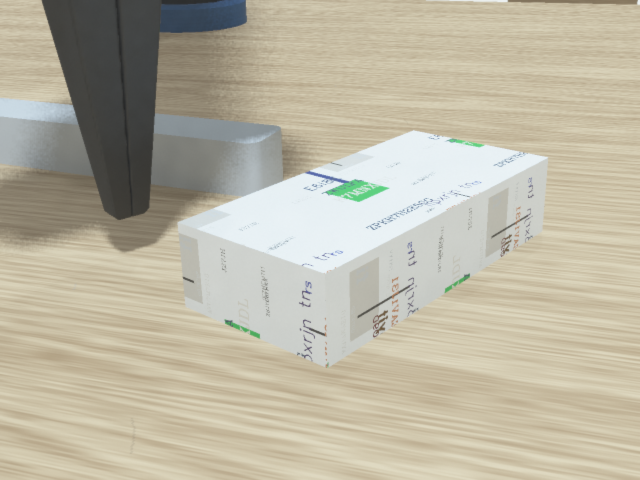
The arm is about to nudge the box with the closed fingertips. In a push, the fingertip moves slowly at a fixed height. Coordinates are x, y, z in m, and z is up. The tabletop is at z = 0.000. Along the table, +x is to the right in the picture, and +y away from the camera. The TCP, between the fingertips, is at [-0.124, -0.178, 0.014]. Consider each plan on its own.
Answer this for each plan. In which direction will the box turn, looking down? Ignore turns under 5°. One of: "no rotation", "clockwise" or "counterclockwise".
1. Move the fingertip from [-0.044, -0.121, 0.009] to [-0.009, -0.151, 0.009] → clockwise
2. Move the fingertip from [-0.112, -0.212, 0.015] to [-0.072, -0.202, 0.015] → counterclockwise
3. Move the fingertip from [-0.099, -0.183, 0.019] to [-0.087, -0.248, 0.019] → counterclockwise
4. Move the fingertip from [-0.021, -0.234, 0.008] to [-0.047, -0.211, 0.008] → clockwise
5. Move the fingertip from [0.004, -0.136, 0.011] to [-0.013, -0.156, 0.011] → no rotation
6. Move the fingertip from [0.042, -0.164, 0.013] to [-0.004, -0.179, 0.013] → counterclockwise
